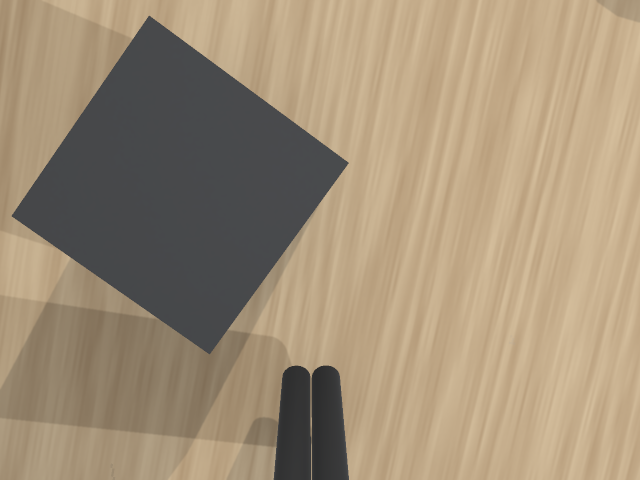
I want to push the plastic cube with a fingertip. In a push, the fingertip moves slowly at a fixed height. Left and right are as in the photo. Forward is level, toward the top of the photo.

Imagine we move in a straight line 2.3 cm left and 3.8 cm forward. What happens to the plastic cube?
It slides, and turns clockwise by about 35° (seen from above).
